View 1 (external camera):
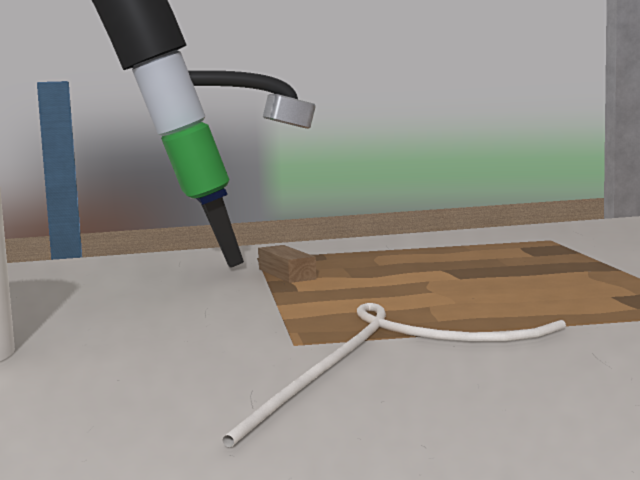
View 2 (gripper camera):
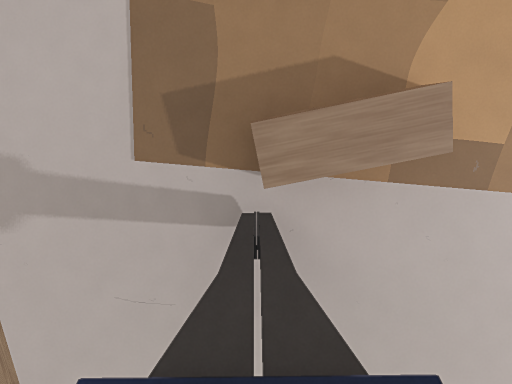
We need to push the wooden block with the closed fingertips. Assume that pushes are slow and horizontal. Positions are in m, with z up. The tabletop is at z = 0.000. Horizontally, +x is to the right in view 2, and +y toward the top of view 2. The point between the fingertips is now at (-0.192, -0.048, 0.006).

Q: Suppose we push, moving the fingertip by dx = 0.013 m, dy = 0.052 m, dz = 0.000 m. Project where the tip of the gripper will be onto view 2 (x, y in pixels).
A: (288, 104)

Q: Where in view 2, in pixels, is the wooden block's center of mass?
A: (345, 135)

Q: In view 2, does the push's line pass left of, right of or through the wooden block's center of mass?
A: Left of it

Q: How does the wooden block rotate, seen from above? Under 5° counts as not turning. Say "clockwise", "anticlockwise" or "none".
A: clockwise
